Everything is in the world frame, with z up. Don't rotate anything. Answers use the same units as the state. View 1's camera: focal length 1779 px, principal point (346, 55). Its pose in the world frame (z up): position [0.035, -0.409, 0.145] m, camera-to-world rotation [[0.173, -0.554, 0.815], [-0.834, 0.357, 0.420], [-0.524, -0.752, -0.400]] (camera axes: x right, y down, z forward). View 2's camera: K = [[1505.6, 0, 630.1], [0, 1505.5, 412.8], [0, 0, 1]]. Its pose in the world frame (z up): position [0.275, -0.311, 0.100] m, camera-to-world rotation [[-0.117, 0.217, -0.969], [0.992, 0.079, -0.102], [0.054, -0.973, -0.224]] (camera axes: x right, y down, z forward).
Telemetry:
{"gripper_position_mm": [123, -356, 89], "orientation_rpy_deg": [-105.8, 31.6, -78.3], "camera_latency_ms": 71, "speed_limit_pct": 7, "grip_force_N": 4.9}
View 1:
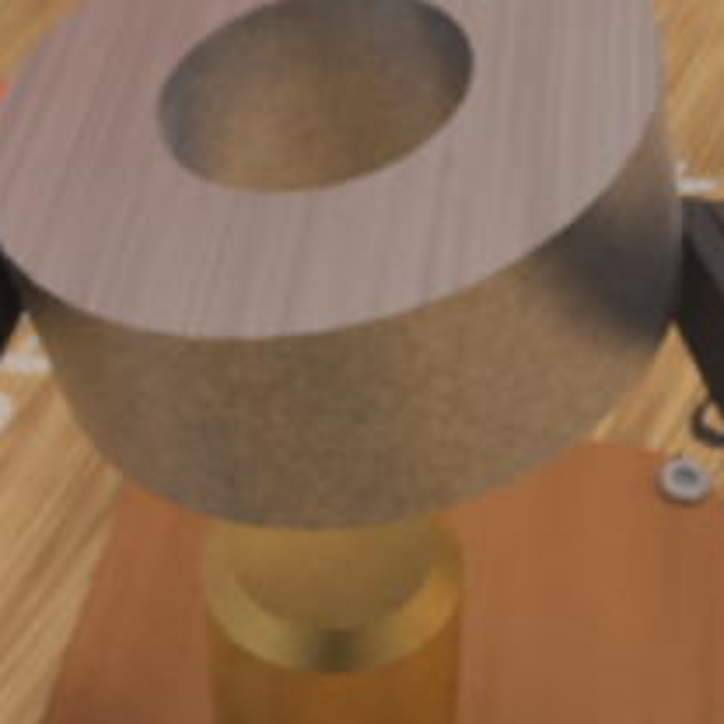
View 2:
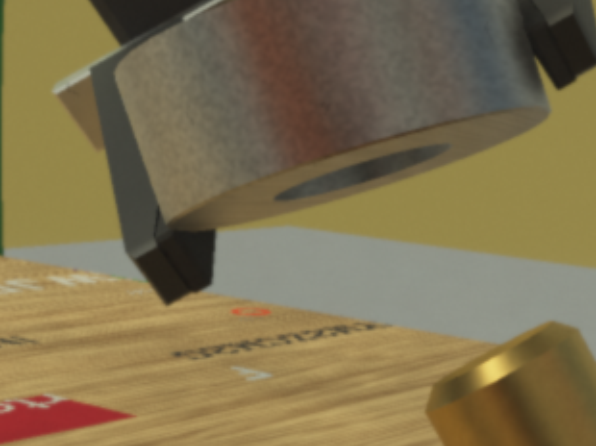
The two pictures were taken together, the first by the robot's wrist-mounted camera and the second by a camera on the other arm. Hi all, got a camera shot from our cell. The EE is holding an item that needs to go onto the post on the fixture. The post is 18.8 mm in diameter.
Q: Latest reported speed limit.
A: 7%
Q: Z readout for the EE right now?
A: 89 mm
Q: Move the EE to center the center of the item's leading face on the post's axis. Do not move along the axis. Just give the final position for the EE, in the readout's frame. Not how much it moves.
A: [120, -354, 90]
